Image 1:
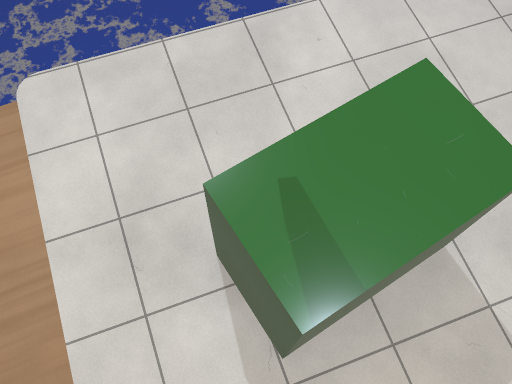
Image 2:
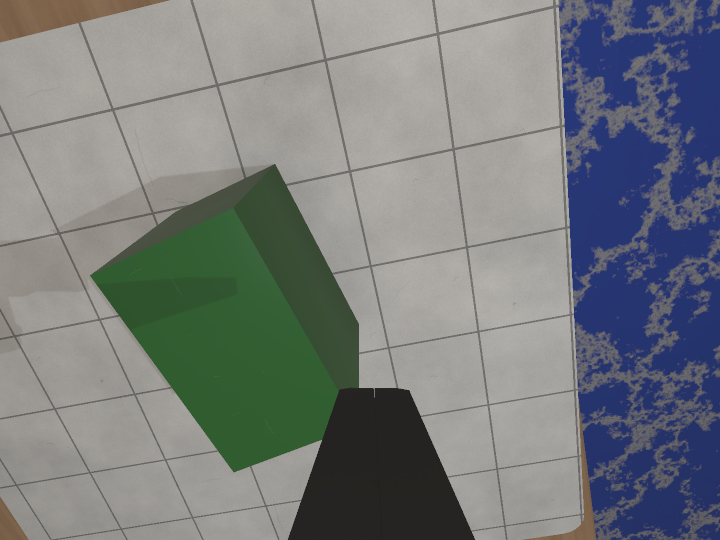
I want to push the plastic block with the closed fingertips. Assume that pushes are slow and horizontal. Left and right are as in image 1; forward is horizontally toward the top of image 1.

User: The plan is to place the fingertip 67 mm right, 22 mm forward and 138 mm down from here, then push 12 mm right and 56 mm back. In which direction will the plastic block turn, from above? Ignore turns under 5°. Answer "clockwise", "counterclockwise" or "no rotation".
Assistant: clockwise
